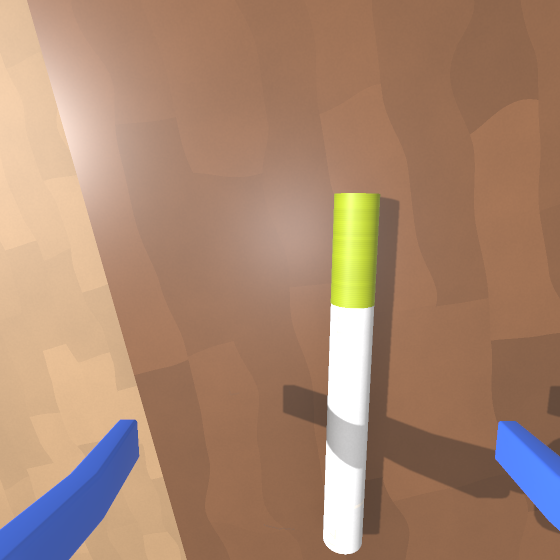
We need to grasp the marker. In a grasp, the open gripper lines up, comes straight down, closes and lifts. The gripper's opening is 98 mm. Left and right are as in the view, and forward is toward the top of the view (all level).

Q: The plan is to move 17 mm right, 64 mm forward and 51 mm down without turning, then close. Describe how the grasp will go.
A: It's held firmly, and lifts cleanly.

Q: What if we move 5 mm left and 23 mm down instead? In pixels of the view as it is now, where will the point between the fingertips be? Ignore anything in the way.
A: (296, 401)

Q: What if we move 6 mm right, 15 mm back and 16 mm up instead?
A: (345, 534)

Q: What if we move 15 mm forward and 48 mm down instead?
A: (307, 333)

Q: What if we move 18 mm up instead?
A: (323, 483)

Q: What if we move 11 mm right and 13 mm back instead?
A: (355, 482)

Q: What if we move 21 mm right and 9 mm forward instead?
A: (396, 408)

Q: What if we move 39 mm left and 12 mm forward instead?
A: (172, 398)

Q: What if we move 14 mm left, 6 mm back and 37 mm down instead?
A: (269, 397)
